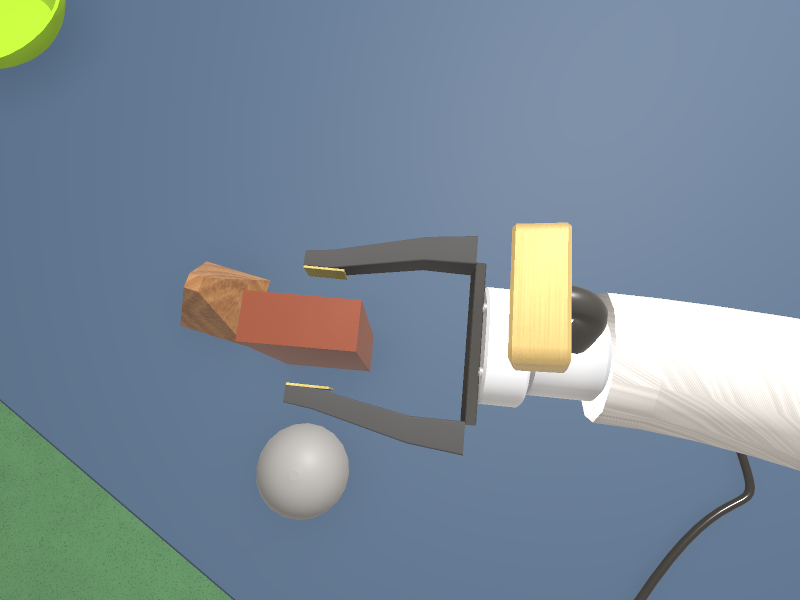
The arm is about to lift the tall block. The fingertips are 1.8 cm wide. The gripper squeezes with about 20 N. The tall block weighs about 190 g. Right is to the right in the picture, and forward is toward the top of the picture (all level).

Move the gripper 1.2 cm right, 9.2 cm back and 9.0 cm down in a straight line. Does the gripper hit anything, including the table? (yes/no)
yes
